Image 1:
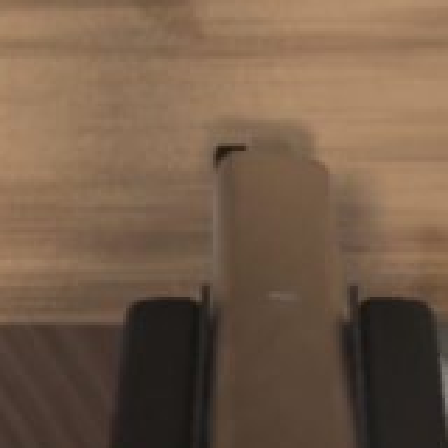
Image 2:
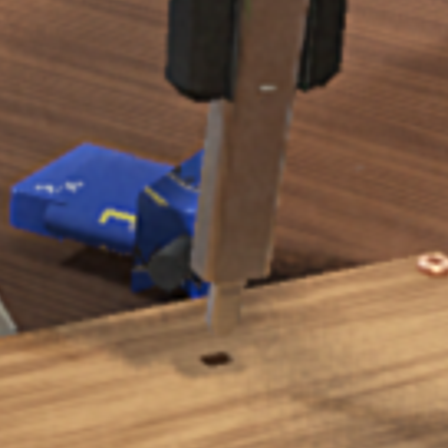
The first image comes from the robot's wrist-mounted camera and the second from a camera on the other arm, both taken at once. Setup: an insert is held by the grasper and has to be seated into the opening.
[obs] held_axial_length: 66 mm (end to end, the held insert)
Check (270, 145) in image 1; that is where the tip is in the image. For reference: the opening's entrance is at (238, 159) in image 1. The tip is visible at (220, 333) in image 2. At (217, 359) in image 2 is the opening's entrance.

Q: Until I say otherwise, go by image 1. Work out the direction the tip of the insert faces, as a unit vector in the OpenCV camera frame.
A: [-0.02, -0.22, 0.98]
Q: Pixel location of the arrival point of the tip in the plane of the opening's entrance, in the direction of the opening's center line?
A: (270, 113)
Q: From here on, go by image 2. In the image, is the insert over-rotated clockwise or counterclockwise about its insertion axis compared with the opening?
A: clockwise
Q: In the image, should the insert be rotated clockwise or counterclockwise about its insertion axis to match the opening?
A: counterclockwise
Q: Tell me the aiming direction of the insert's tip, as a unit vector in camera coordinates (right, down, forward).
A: [-0.06, 0.84, 0.54]
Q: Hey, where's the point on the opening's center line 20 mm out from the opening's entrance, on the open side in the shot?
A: (229, 231)
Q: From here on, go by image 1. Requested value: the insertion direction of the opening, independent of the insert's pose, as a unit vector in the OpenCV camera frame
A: [-0.01, -0.28, 0.96]
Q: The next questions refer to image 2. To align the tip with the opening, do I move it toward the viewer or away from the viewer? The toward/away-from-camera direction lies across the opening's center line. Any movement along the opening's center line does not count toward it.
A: Away
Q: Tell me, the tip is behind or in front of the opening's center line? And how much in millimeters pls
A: In front, 6 mm
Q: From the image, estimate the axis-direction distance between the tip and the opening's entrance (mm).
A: 7 mm
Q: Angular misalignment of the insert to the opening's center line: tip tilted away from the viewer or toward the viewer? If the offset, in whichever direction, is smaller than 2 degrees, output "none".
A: Away
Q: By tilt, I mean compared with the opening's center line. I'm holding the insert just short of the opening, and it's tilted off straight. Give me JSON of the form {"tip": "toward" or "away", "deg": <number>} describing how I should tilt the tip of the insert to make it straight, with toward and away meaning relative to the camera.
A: {"tip": "toward", "deg": 3.7}
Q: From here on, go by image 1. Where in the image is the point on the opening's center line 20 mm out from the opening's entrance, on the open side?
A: (235, 261)
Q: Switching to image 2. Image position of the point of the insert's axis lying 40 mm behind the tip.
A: (257, 62)
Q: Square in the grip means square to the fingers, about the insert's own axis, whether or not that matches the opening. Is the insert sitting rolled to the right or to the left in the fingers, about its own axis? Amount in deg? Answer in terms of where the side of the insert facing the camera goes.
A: Left, 6.8 degrees
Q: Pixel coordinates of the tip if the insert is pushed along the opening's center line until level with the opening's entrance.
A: (216, 378)
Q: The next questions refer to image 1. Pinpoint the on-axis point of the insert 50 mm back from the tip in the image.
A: (279, 420)
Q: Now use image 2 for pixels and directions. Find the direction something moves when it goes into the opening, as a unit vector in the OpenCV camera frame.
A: [-0.04, 0.88, 0.48]
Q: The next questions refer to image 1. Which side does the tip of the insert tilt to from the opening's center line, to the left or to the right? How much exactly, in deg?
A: Left, 0.5 degrees
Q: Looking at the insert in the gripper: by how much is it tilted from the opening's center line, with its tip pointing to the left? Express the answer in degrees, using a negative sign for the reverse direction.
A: 0.5
